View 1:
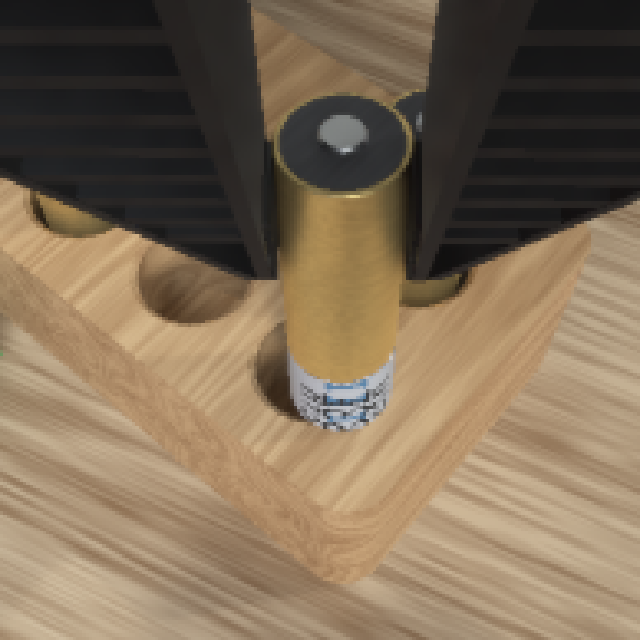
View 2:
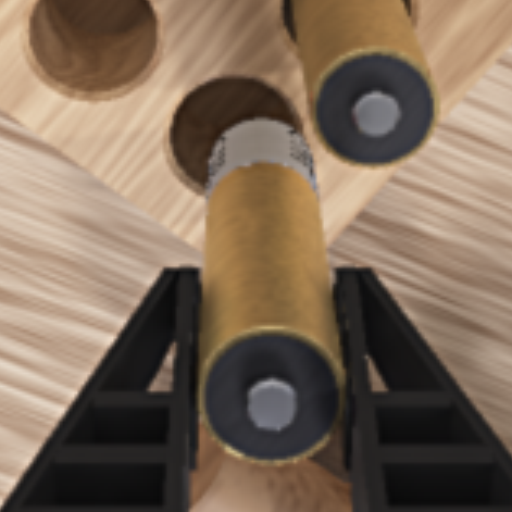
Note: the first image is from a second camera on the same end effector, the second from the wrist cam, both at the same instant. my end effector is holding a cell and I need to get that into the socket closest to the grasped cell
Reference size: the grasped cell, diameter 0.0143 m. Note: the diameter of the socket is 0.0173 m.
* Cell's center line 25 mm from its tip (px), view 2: (265,263)
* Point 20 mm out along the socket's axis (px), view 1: (314,291)
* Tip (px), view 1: (341,386)
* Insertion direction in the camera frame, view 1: [0.00, 0.48, 0.88]
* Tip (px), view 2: (261,168)
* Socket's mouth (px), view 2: (233,138)
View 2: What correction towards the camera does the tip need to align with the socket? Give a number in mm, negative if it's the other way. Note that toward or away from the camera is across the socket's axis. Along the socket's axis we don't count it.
4.3
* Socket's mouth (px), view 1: (314,362)
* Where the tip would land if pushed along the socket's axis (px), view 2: (261,166)
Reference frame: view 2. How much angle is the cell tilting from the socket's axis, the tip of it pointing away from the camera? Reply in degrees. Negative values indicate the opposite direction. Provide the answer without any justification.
4
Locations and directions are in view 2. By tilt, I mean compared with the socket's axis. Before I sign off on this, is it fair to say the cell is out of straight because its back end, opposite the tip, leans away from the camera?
No
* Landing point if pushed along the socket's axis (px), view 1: (340,388)
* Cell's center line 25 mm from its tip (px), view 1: (341,284)
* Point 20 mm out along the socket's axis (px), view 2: (235,219)
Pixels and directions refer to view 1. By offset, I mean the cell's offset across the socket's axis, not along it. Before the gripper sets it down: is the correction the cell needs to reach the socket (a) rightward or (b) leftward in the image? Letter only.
b
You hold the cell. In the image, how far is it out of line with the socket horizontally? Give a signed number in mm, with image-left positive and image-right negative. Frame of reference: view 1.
-3.8 mm
